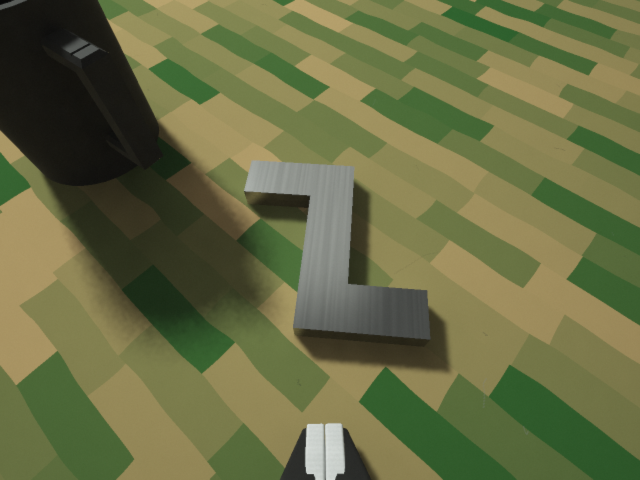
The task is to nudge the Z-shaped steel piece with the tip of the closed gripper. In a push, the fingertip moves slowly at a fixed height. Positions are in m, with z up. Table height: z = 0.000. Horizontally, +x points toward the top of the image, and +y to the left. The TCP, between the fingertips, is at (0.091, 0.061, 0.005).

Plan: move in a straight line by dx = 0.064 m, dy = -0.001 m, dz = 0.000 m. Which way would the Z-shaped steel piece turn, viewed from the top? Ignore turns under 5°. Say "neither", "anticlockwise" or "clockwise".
neither
